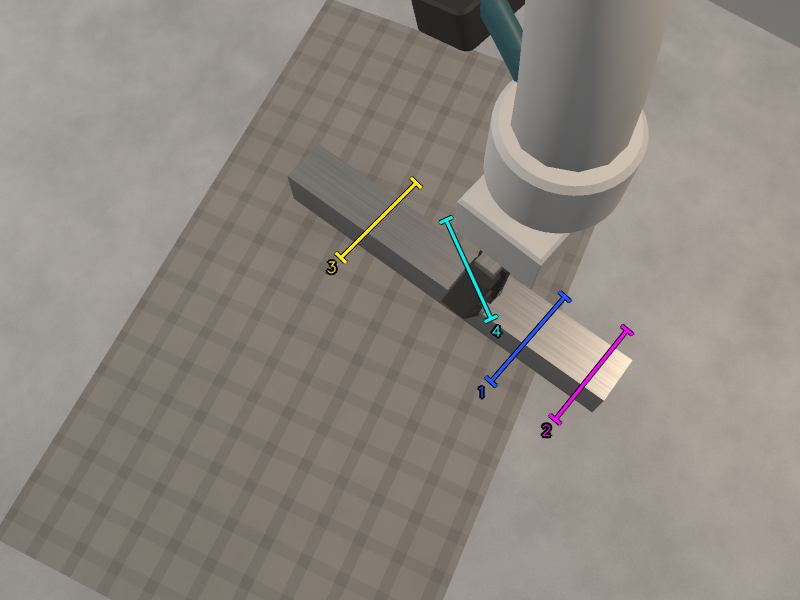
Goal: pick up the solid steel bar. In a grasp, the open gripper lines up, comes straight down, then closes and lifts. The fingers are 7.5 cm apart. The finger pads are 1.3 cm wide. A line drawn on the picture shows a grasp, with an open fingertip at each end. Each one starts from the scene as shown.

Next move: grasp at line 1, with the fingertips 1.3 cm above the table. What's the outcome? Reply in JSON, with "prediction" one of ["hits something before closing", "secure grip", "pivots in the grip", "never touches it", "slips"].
{"prediction": "pivots in the grip"}

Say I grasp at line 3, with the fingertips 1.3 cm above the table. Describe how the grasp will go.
It swings in the fingers, since they grip too far from its center of mass.
